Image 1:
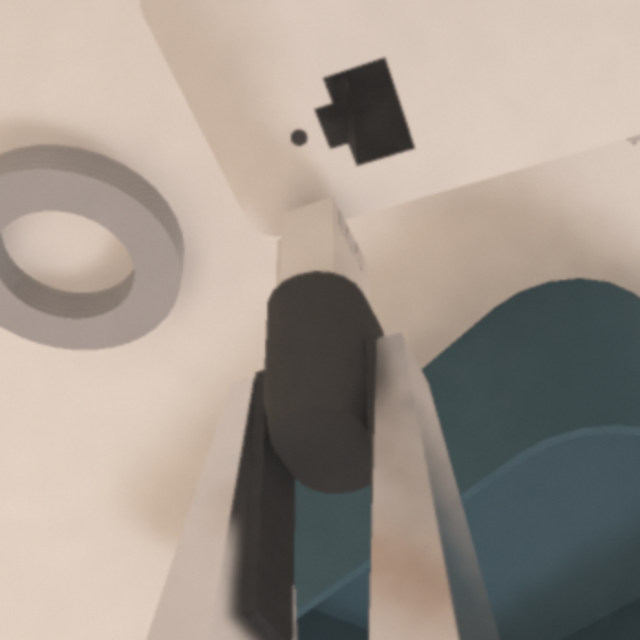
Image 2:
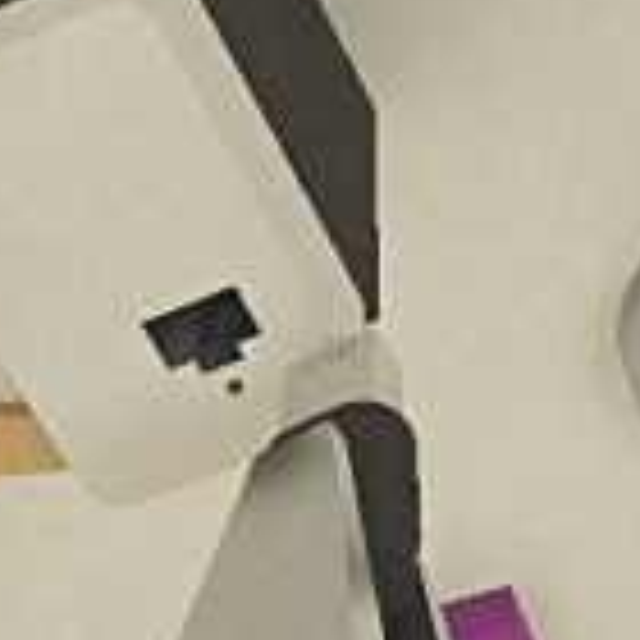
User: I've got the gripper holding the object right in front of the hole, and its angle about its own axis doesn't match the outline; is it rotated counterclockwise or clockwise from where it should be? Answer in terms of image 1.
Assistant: It's rotated 4° counterclockwise from where it should be.
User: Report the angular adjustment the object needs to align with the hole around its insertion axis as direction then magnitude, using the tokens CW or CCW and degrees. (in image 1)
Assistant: CW 4
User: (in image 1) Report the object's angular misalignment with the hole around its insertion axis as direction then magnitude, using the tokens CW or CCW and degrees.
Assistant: CCW 4
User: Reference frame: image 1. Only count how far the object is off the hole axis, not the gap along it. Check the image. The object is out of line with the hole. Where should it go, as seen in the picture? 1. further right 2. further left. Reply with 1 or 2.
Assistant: 1
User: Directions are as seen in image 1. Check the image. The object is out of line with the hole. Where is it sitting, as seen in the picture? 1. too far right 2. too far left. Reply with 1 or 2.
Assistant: 2
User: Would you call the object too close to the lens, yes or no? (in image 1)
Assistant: No
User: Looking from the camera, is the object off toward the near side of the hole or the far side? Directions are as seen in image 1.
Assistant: Far side
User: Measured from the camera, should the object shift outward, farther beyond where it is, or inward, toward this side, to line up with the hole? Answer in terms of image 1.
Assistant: Inward
